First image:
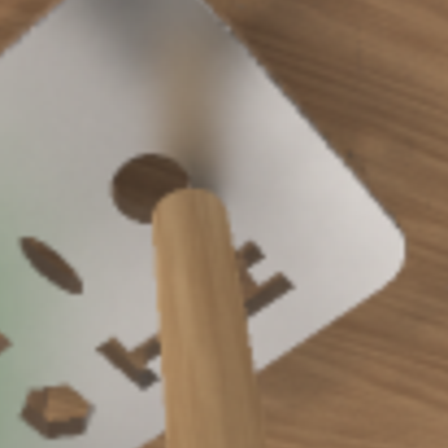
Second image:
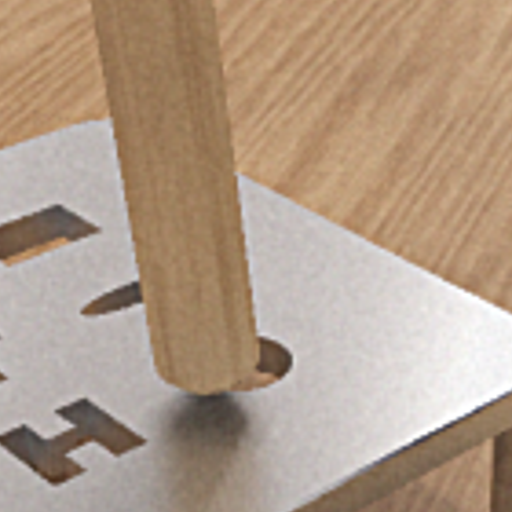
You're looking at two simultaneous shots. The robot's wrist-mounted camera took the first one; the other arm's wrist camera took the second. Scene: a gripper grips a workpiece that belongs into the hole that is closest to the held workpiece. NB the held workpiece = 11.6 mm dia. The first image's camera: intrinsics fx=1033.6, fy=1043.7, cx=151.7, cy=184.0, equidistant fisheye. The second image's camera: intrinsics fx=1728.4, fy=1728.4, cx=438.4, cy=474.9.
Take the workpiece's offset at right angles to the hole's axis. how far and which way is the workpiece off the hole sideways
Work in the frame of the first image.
5.7 mm right
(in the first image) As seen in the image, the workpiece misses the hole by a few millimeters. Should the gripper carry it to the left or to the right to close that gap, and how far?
To the left, 5.7 mm
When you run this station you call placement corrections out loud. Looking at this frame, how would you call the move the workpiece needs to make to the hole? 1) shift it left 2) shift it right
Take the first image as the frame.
1
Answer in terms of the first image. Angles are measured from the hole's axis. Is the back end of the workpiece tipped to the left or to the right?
right
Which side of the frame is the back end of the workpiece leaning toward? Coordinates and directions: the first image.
Right
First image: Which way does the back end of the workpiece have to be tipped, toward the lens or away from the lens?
Toward the lens
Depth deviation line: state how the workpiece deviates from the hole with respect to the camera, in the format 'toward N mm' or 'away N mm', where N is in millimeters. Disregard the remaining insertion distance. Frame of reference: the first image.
away 3.1 mm
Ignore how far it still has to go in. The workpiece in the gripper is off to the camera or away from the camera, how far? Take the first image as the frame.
Away from the camera, 3.1 mm.
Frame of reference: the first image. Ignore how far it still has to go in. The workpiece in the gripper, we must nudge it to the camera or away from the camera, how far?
To the camera, 3.1 mm.
